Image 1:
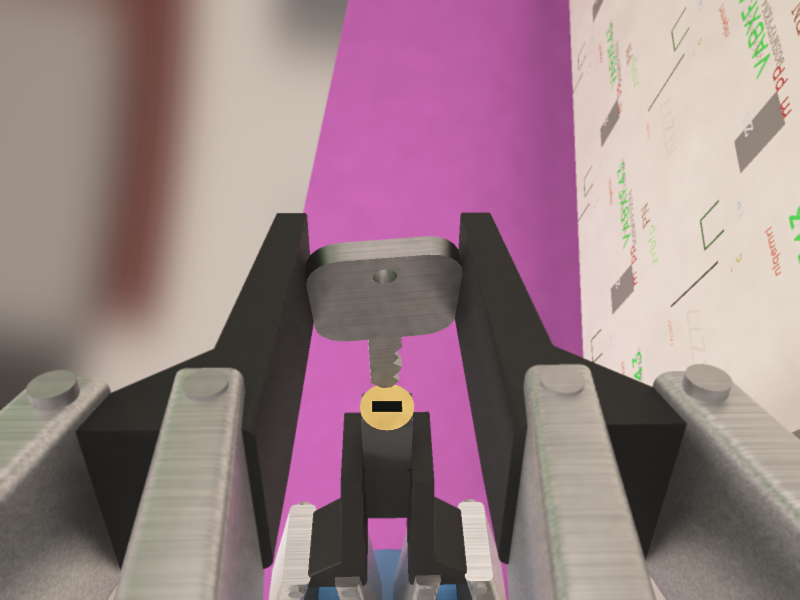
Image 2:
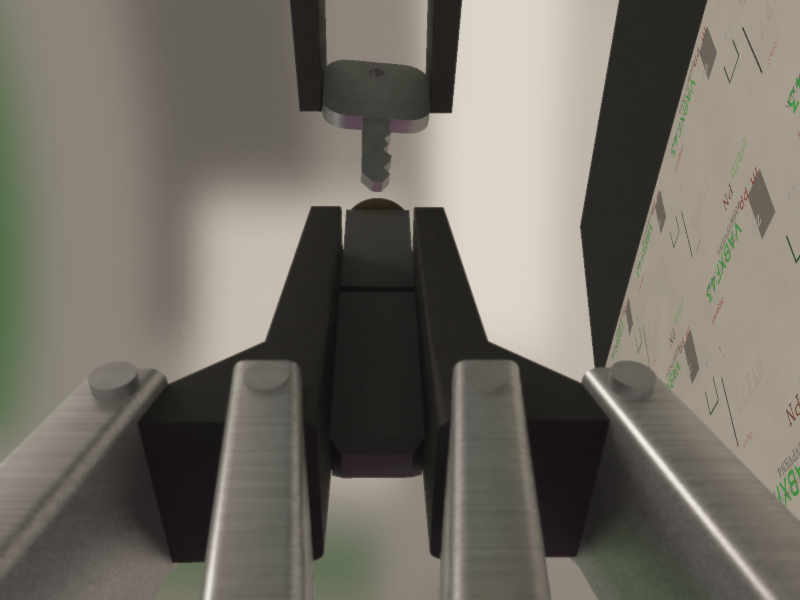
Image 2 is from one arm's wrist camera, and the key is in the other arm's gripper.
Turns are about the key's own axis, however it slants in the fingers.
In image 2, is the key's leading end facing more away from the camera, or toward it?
Toward

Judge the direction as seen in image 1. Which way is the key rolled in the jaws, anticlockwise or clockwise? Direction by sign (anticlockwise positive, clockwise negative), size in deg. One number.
5

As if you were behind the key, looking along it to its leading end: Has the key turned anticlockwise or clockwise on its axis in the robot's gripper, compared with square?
Anticlockwise

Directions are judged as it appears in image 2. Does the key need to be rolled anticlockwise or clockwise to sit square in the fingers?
Anticlockwise

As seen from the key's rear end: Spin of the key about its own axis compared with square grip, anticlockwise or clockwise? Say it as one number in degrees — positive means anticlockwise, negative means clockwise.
5
